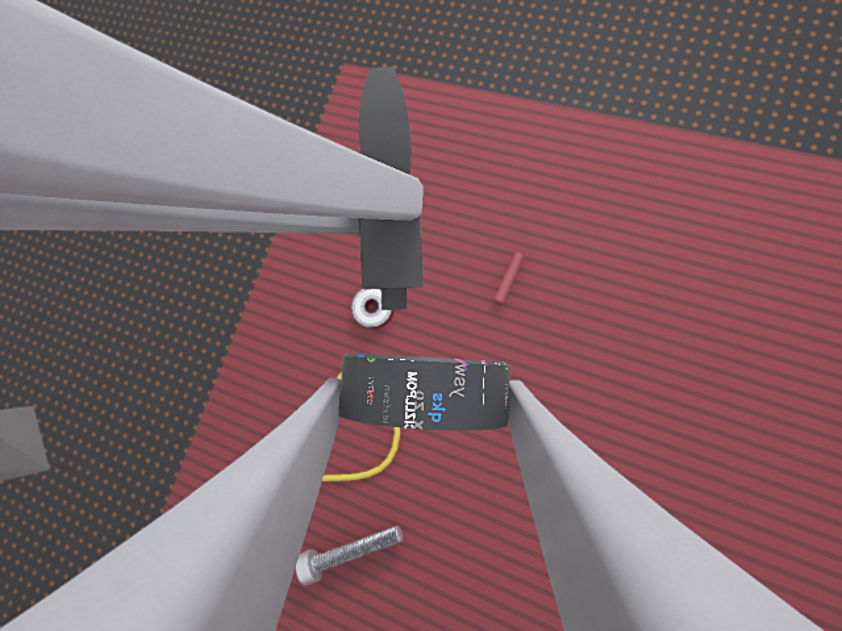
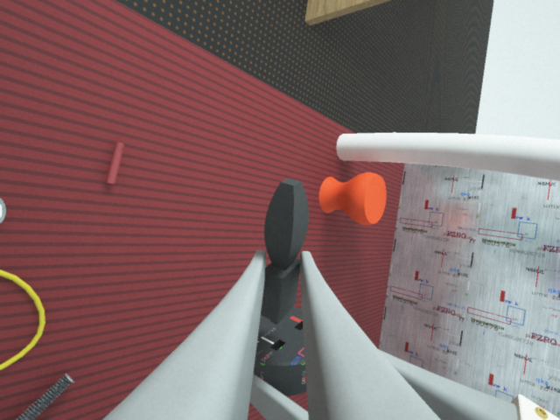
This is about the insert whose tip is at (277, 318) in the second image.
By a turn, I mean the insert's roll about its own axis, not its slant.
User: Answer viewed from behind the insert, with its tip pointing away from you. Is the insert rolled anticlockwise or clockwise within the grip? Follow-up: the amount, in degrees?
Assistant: Clockwise, 30 deg
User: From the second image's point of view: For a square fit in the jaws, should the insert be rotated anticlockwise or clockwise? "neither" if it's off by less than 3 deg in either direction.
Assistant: Anticlockwise
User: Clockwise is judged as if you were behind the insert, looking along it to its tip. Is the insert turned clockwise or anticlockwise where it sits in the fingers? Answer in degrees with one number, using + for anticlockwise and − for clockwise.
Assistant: -30
